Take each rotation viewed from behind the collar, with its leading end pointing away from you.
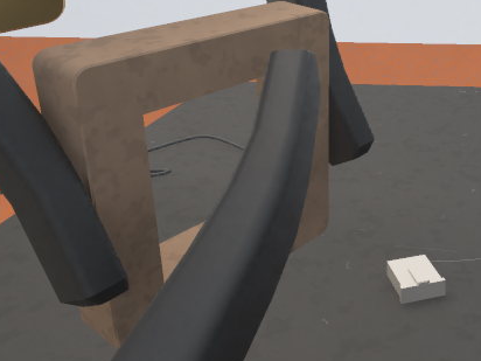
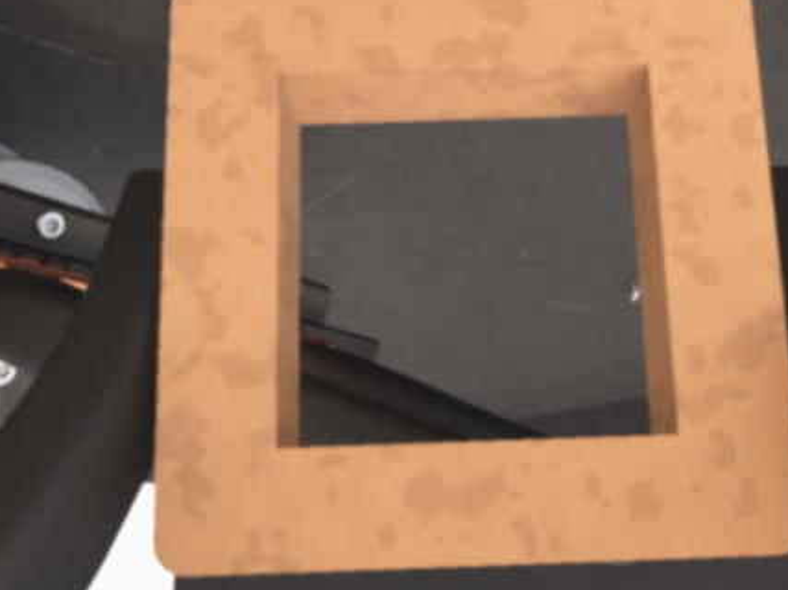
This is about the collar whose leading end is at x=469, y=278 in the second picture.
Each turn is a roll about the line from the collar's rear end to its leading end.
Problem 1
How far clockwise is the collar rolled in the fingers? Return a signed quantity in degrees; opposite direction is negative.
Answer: -2
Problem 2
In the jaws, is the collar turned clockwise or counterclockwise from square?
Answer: Counterclockwise
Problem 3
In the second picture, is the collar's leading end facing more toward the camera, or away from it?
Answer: Away
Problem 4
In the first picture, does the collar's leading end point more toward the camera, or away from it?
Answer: Toward
